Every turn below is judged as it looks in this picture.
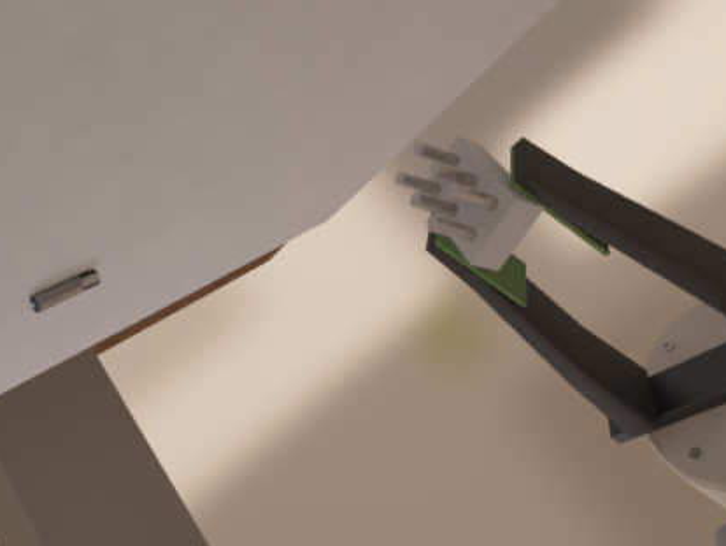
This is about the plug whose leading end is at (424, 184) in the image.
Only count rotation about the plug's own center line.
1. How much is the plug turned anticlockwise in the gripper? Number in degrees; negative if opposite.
19
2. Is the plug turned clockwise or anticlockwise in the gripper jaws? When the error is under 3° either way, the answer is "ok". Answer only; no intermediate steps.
Anticlockwise
